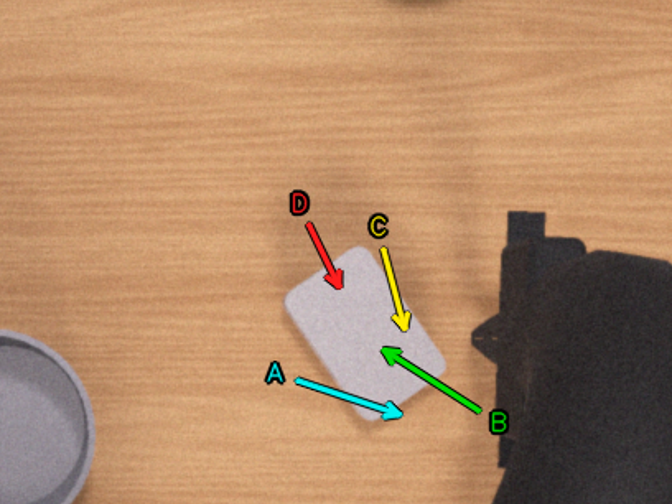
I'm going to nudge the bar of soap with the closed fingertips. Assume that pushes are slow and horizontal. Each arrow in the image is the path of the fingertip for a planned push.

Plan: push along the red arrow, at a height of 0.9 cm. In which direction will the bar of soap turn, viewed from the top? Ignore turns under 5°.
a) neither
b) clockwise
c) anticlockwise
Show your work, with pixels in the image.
The push goes from [308, 224] to [338, 286].
In the image, it goes mostly down.
The center of mass is at [362, 333].
The push's line passes through the center of mass.
Pushing down, through the center of mass, slides it with almost no turn.
Answer: a
